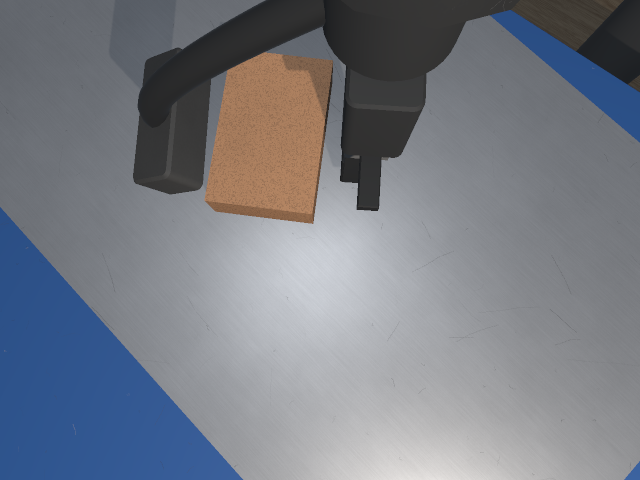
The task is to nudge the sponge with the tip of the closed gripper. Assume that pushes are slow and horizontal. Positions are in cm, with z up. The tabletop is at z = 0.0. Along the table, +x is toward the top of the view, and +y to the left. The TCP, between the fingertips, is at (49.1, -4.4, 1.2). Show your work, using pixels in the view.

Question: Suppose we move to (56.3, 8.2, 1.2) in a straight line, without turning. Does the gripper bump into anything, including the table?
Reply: Path of the gripper's tip: (357, 169) to (171, 69)
Height above the table: 1.2 cm to 1.2 cm
After 1.5 cm, a finger hits the sponge at (322, 137).
Answer: Yes
